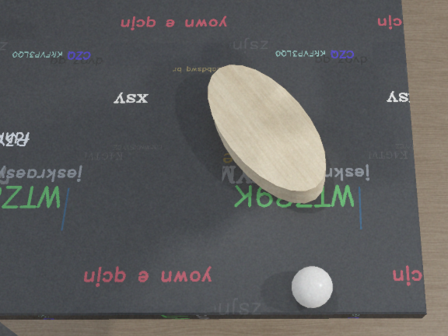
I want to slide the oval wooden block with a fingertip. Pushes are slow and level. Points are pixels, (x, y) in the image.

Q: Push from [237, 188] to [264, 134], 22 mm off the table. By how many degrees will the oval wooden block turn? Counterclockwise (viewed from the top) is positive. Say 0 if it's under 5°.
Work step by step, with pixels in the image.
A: In the image, it goes mostly up.
The center of mass is at [266, 132].
The push's line passes through the center of mass.
Pushing up, through the center of mass, slides it with almost no turn.
Answer: 0
